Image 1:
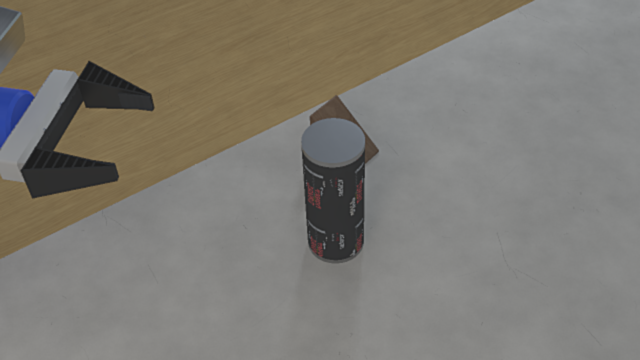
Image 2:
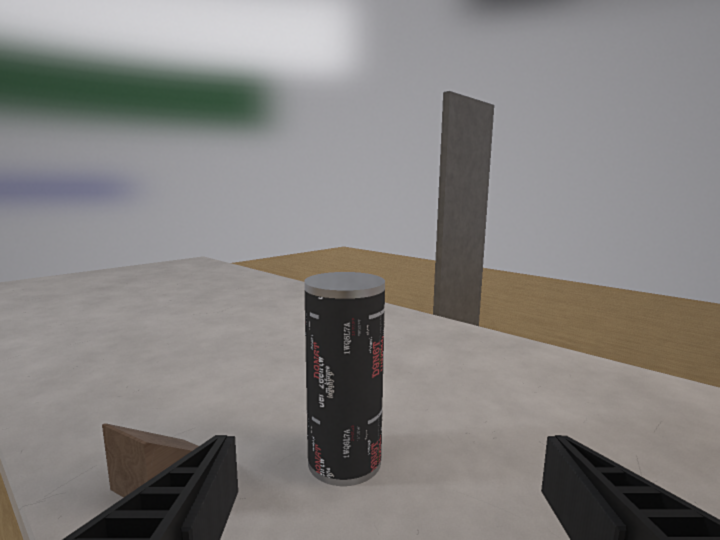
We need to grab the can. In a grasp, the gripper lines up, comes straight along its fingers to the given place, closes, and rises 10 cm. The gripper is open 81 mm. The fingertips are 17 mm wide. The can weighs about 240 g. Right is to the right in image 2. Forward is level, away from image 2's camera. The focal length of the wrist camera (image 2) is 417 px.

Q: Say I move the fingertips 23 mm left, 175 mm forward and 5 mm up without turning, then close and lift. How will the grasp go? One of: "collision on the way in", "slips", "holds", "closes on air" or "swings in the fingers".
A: holds

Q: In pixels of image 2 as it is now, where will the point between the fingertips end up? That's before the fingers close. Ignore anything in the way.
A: [338, 284]

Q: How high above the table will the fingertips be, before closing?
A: 130 mm

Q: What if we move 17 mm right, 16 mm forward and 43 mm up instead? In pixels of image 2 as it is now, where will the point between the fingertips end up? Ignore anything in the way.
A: [450, 290]

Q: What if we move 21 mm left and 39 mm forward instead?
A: [323, 390]

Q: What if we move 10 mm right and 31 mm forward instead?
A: [414, 403]

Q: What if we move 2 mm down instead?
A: [390, 471]
